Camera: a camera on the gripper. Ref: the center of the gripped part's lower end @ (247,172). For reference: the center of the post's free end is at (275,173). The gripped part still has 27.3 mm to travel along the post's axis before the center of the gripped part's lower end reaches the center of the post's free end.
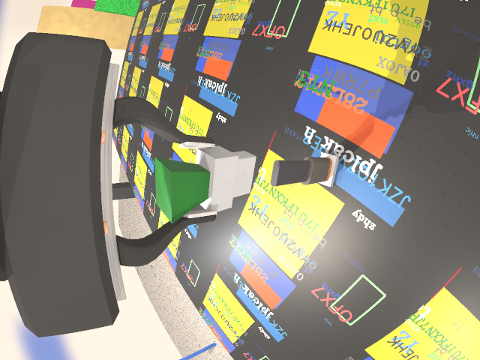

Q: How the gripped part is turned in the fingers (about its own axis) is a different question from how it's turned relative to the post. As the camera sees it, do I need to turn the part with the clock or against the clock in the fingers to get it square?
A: against
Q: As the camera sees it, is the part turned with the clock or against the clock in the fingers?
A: with
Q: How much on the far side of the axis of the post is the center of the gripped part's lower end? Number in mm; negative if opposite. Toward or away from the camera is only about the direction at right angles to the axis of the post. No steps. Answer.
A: 1.1
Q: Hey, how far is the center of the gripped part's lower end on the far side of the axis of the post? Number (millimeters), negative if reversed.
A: 1.1
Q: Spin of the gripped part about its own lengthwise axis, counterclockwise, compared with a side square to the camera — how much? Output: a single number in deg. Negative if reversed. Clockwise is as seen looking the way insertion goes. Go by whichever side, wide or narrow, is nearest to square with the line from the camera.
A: -30
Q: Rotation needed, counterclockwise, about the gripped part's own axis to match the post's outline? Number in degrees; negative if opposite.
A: 7
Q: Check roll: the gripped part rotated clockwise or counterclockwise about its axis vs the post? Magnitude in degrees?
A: Clockwise, 7°
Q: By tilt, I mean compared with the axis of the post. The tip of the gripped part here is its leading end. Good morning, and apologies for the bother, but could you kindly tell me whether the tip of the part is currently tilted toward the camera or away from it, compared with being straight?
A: Toward
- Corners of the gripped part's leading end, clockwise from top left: (244,150), (256,156), (250,193), (239,186)
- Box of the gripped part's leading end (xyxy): [239, 150, 256, 193]
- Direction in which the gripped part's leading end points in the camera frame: [0.75, -0.18, 0.63]
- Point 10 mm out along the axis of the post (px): (266,174)
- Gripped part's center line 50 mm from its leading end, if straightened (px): (177,176)
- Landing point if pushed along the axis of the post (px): (273,170)
